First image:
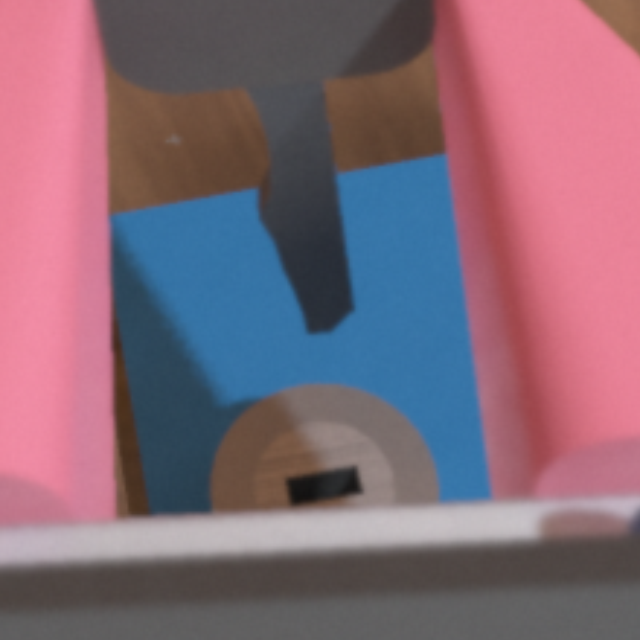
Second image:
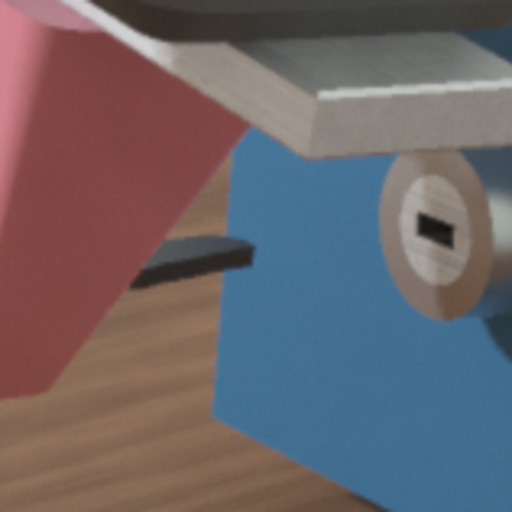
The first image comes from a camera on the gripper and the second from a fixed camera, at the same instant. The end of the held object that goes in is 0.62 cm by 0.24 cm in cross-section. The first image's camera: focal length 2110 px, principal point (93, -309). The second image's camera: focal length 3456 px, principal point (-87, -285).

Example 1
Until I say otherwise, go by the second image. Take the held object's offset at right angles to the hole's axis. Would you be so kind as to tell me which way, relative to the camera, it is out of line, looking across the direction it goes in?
Away from the camera
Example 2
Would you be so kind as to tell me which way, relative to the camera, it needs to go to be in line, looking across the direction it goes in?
Toward the camera
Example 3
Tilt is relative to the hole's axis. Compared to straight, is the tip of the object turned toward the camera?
No
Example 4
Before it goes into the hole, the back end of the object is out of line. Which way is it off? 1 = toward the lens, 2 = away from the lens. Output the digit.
1
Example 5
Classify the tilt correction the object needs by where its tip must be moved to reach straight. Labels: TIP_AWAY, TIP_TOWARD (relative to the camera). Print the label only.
TIP_TOWARD
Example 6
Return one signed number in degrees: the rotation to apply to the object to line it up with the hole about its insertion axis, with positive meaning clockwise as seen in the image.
-8.0
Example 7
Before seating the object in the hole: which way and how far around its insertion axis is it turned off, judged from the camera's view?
clockwise 8.0°
